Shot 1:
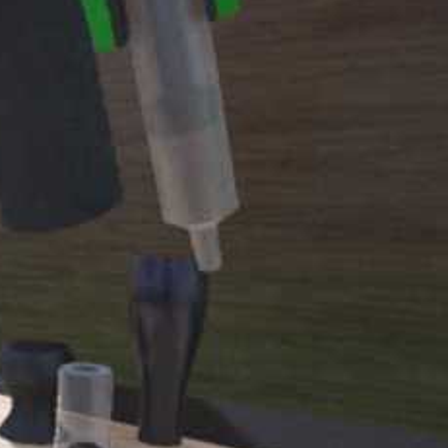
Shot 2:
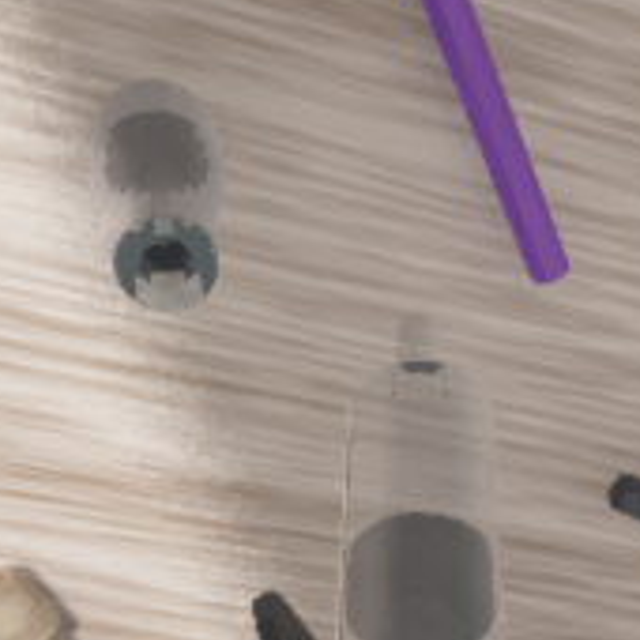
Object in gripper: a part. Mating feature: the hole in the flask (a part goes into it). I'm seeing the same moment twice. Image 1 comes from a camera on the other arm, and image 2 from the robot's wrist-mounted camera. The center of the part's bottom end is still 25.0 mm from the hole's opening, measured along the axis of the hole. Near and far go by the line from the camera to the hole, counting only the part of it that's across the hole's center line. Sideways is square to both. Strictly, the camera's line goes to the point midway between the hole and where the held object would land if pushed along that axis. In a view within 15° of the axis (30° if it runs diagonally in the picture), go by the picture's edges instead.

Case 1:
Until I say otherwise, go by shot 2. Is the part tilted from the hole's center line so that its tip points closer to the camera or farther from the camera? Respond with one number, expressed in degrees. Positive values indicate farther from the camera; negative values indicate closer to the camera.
-17

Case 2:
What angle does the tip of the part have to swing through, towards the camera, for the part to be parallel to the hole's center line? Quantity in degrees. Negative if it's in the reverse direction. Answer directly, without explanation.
-17

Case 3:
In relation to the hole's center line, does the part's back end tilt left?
Yes

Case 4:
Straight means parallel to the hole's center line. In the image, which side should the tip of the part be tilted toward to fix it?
Left

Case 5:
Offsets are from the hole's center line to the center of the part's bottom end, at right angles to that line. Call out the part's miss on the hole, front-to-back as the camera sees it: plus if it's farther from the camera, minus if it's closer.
+6.8 mm

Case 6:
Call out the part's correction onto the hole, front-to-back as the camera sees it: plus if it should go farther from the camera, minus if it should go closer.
-6.8 mm

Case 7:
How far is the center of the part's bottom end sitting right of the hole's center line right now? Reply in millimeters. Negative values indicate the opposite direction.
23.9

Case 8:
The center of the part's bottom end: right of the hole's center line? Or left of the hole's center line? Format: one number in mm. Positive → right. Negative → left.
23.9
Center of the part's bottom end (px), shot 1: (209,266)
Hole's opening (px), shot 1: (86,368)
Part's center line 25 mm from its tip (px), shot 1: (190,154)
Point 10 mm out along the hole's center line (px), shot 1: (87,326)
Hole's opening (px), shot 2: (166,264)
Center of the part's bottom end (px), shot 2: (419,328)
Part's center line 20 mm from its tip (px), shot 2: (420,469)
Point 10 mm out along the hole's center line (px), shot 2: (169,292)
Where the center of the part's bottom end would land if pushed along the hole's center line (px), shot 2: (379,256)
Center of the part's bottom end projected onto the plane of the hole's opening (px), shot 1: (202,381)

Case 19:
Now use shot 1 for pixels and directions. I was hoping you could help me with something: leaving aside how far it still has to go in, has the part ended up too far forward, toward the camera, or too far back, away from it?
forward

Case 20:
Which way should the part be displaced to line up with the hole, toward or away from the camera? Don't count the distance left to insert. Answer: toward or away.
away
